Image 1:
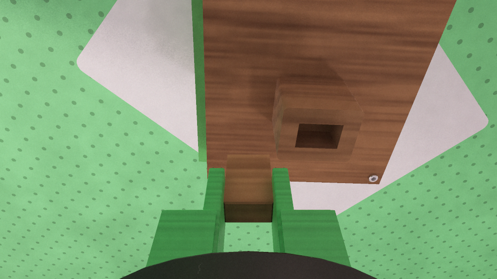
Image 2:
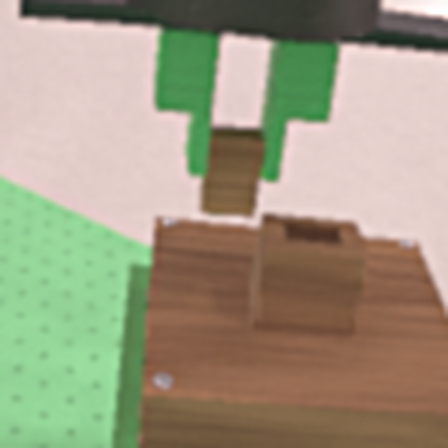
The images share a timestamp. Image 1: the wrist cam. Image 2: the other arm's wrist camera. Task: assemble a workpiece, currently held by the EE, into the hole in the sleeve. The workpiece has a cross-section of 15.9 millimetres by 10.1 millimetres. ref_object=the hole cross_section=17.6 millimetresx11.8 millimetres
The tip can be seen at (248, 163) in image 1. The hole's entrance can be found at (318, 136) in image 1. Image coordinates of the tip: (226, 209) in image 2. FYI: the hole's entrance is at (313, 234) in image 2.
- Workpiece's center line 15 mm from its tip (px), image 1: (248, 192)
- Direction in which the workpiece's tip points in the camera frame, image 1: [0.00, -0.60, 0.80]
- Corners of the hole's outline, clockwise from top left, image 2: (283, 223), (339, 228), (343, 245), (286, 239)
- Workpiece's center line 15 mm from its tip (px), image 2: (232, 162)
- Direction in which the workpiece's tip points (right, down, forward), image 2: [-0.16, 0.89, 0.42]
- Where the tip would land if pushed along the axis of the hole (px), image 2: (223, 237)
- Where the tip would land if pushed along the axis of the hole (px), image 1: (248, 149)

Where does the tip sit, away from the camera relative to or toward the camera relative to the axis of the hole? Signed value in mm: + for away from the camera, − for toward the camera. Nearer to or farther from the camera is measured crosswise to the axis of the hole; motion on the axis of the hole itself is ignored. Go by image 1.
0.3

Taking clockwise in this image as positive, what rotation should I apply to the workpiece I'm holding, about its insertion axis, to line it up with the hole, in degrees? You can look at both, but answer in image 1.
+3°

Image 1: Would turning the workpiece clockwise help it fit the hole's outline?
Yes.

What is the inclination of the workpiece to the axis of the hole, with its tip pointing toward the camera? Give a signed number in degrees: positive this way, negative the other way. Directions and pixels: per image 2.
-1

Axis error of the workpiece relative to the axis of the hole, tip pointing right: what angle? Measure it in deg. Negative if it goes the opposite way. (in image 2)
1

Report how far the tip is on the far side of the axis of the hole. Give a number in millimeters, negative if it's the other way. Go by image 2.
-11.5

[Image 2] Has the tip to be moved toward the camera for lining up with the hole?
No
